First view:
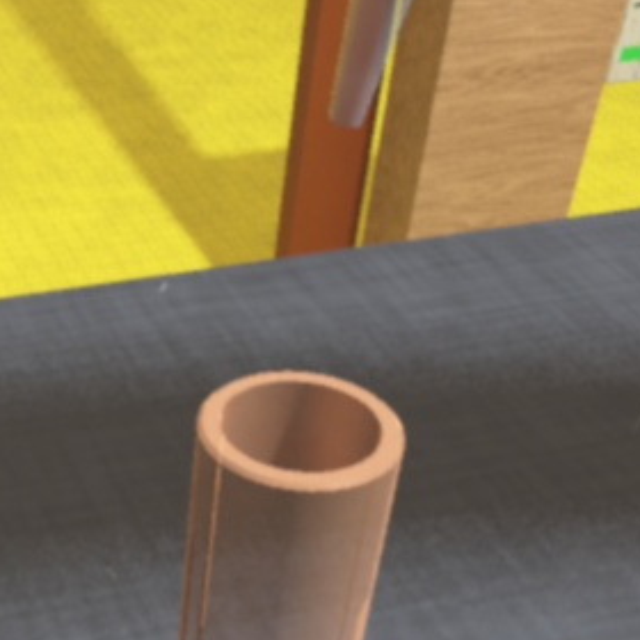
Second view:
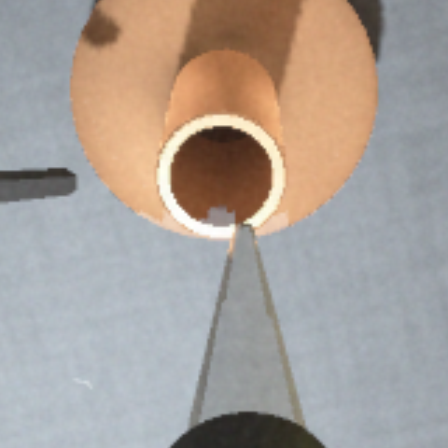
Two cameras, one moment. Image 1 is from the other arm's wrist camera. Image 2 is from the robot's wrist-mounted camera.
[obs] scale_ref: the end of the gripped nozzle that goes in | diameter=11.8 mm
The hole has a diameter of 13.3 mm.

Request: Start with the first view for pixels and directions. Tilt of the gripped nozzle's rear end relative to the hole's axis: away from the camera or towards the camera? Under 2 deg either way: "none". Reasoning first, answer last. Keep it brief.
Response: If it were straight, the gripped nozzle would be seen about 68° from end-on
It's seen about 71° from end-on
Its rear end leans 71 - 68 = 3° away from the camera, so its leading end points towards the camera
So: Away
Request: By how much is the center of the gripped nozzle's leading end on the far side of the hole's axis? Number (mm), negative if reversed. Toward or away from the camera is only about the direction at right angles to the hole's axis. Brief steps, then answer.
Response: The first view: leading end at (344, 119), hole at (300, 424)
The second view: leading end at (243, 231), hole at (221, 176)
Let g be the gap along the axis, d the offset away from the first view's camera, and s the offset to the right in the first view
s ≈ -0.1 mm
In the first view it looks 21.7 mm out along the axis: 0.83 g + 0.55 d = 21.7
In the second view it looks 2.7 mm across the axis (right is positive): 0.97 d - 0.24 s = 2.7
Solving: g = 24.3 mm, d = 2.8 mm
So: 2.8
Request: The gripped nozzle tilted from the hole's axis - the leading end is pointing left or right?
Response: Left
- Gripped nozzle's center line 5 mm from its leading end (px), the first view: (365, 48)
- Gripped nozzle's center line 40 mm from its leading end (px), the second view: (246, 412)
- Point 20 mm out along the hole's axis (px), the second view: (219, 216)
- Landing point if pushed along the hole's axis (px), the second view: (242, 181)
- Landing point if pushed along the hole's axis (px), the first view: (301, 406)
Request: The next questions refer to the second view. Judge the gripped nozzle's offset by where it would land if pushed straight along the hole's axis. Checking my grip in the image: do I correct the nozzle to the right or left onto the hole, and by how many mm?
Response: Left, 2.7 mm
